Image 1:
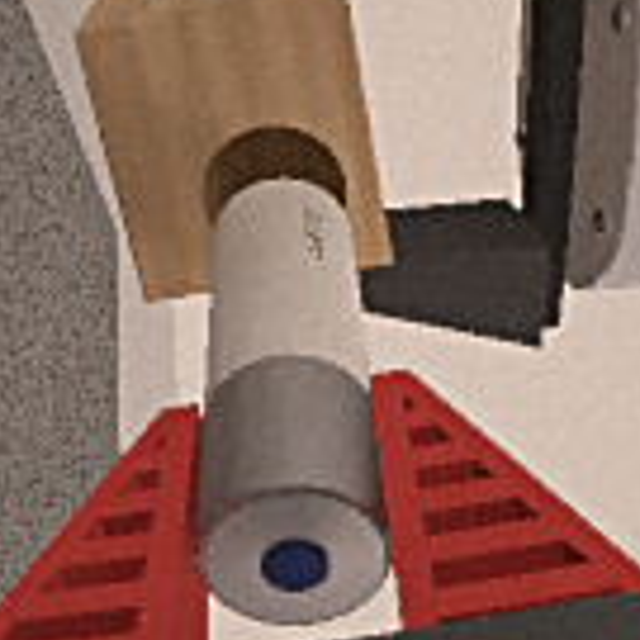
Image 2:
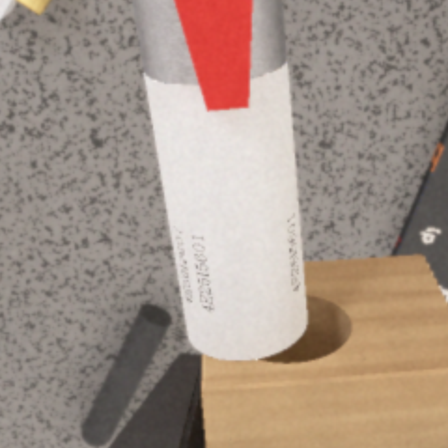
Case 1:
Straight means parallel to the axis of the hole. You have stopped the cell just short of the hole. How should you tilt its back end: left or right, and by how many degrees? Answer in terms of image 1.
Left, 2°

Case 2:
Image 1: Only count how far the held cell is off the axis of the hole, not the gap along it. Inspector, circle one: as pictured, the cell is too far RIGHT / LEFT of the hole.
Right

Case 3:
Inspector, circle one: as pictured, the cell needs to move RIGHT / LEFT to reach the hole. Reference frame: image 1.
Left

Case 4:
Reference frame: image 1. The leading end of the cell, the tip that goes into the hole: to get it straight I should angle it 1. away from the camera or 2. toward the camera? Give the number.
1

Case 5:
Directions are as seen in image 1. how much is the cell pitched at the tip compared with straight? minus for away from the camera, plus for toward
+3°

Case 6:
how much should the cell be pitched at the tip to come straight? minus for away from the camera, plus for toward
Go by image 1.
-3°

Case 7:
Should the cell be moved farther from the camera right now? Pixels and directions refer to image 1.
No
